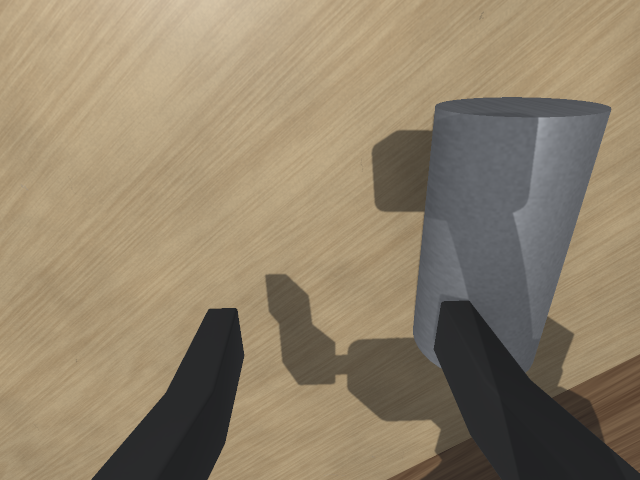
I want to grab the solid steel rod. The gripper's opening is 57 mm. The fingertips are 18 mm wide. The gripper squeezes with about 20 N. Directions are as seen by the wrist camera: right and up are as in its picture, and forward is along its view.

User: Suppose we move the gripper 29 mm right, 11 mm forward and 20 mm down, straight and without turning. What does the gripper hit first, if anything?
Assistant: The solid steel rod

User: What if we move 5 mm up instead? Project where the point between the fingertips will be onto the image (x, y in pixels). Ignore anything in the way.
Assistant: (338, 311)

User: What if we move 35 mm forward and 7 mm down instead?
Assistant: (334, 325)

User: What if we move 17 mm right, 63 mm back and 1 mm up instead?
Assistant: (519, 455)

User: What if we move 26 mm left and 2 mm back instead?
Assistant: (250, 331)

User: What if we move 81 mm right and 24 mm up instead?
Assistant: (620, 246)

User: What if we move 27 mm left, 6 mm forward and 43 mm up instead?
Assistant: (249, 185)

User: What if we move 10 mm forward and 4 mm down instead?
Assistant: (337, 334)
